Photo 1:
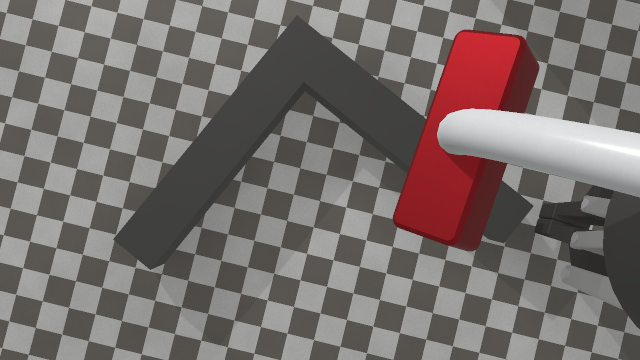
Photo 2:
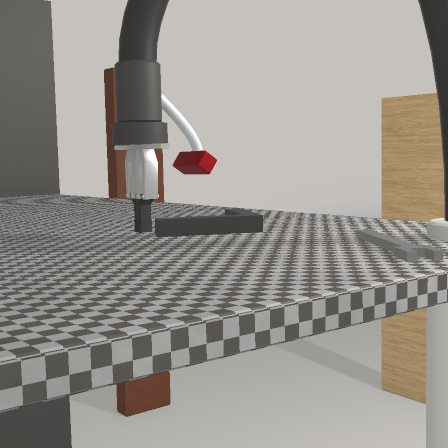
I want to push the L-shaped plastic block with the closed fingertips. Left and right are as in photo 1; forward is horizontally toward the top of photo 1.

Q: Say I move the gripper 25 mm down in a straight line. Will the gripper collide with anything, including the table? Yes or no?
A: Yes
